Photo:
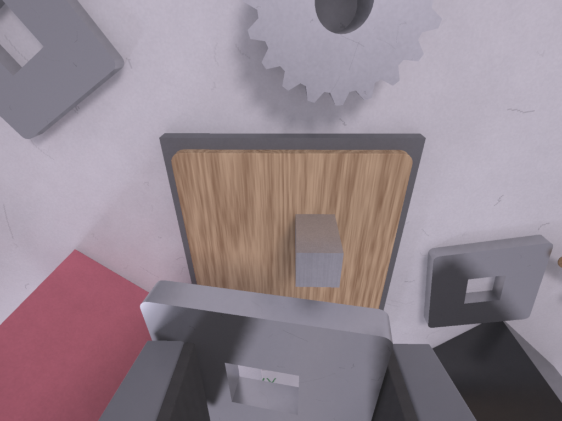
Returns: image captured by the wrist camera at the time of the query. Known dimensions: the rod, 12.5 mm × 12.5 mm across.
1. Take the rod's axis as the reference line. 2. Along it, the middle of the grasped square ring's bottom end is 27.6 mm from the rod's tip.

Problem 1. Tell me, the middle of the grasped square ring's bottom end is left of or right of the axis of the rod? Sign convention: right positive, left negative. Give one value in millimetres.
-11.8
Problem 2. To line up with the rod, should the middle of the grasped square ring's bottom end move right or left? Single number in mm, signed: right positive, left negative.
11.8
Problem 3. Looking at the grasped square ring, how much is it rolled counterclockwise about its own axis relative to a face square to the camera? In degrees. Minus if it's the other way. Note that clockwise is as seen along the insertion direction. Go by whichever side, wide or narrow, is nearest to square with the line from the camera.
9
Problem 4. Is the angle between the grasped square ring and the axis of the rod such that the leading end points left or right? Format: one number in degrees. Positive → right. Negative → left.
9
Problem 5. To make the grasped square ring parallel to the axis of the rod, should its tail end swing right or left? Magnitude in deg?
9° right
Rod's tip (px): [318, 270]
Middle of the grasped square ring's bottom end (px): [268, 363]
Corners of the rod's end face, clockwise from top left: [296, 252], [343, 253], [339, 287], [295, 286]
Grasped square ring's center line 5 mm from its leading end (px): [262, 389]
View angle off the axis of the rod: 43°
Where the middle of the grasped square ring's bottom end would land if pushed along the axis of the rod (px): [275, 268]
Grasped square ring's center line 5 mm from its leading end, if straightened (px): [267, 389]
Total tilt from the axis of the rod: 9°
